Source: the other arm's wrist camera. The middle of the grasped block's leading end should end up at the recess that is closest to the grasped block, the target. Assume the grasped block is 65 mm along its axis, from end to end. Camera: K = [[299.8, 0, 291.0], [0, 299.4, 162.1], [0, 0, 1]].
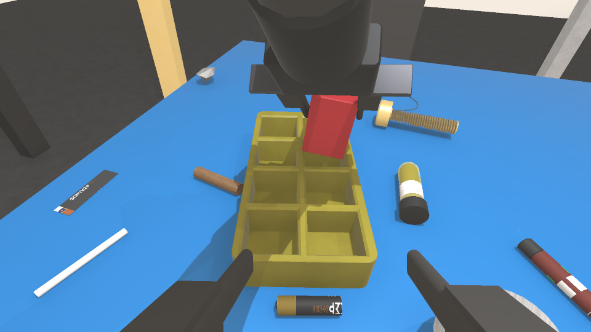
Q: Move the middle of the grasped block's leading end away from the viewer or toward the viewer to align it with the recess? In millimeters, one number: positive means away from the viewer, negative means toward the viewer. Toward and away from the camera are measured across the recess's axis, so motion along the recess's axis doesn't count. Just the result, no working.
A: -0.9
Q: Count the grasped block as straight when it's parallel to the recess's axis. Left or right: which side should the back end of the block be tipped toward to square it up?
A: Left
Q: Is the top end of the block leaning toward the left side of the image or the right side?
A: Right side
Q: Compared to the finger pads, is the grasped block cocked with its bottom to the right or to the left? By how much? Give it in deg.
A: Left, 10.9 degrees
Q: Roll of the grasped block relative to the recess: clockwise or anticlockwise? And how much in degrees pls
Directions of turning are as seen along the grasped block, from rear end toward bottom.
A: Clockwise, 10.6 degrees
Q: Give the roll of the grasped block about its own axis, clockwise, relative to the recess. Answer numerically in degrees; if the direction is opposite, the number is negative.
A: 10.6
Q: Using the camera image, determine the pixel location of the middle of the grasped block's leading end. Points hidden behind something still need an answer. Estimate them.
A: [324, 144]
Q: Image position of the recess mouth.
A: [324, 152]
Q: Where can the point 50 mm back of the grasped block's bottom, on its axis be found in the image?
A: [333, 103]
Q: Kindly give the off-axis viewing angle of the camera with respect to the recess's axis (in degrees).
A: 52.9 degrees
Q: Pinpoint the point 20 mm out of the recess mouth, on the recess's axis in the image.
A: [326, 137]
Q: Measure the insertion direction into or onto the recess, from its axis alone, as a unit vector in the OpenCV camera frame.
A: [-0.02, 0.77, 0.64]
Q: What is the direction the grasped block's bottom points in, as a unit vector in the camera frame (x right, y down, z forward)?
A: [-0.12, 0.77, 0.63]
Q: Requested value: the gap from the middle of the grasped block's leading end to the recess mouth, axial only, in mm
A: 10.8 mm
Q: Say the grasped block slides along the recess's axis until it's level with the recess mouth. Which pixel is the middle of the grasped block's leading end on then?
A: [323, 151]
